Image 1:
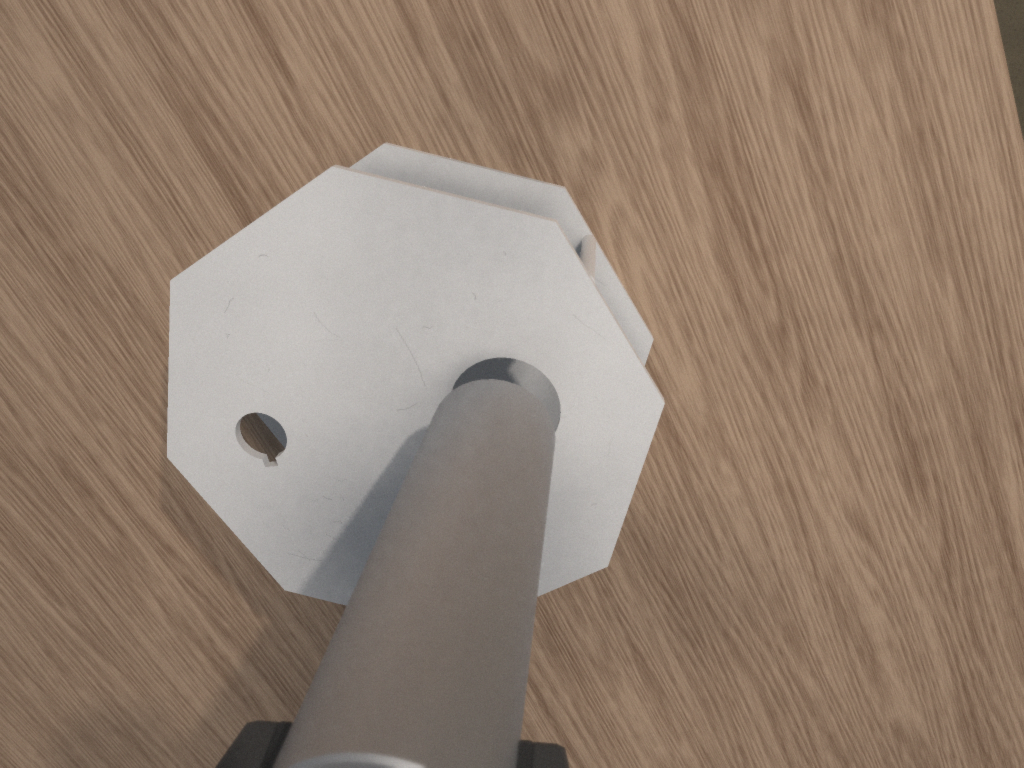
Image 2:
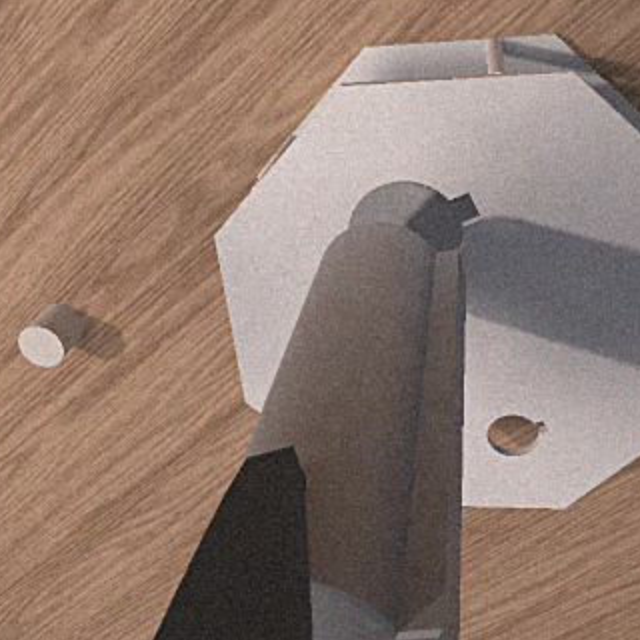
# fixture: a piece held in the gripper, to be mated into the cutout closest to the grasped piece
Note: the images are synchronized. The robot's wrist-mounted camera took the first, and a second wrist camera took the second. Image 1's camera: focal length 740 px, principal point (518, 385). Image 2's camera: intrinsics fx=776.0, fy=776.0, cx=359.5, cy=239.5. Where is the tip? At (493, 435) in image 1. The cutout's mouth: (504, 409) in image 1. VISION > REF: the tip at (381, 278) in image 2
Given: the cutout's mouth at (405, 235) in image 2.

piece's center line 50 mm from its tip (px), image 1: (463, 543)
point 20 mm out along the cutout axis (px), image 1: (496, 440)
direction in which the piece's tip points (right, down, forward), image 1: [0.10, -0.41, 0.90]
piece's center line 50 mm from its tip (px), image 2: (356, 384)
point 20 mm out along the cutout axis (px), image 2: (399, 264)
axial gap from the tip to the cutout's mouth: 26.0 mm
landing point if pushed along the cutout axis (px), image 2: (390, 238)
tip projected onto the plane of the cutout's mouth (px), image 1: (504, 395)
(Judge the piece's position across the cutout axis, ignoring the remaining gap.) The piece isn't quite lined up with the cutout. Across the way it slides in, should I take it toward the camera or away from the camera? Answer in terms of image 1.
away
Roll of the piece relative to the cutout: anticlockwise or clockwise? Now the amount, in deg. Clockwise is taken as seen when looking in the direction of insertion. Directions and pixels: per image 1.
clockwise, 12°
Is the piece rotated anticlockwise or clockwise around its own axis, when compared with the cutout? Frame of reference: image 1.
clockwise
